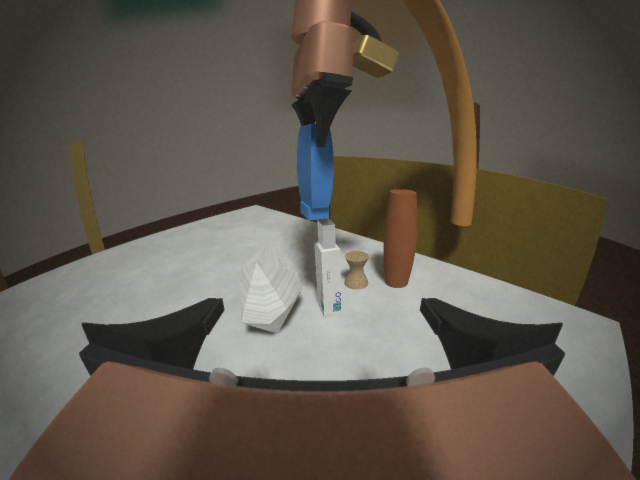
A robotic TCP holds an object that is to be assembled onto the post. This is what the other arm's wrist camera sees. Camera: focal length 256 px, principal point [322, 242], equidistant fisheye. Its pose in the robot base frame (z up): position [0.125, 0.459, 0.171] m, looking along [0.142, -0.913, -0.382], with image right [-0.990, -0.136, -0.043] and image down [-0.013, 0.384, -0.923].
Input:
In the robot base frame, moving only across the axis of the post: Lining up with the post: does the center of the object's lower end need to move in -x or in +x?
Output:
-x
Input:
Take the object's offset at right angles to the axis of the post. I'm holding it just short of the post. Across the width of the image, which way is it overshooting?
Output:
To the left.
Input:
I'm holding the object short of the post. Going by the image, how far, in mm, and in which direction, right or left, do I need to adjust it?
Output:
10.3 mm, right
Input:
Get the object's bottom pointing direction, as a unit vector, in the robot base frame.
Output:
[0.04, 0.02, -1.00]
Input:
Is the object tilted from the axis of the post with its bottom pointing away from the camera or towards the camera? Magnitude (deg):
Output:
towards, 1°
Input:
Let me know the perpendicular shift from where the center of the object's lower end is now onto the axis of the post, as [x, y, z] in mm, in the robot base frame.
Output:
[-10.2, -1.6, 0.0]
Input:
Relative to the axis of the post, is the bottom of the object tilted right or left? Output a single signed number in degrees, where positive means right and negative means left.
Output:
-2
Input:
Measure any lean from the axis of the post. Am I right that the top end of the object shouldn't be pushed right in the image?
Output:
Yes
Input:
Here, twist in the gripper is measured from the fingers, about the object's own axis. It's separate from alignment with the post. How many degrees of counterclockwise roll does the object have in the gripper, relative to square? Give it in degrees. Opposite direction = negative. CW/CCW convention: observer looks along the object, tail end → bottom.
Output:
5
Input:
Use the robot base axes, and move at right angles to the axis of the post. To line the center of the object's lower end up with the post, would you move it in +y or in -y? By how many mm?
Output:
Hard to tell from this view: somewhere between 12.0 mm -y and 0.0 mm. I'd look again from closer, or from another side.
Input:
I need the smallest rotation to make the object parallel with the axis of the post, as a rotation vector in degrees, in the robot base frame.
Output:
[-1, 2, 0]
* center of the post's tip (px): [325, 221]
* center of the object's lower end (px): [314, 215]
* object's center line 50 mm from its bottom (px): [313, 160]
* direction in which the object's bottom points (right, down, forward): [0.00, 0.93, 0.37]
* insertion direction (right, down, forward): [0.04, 0.92, 0.38]
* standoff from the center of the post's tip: 6.6 mm
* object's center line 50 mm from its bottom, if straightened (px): [311, 160]
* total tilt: 3°
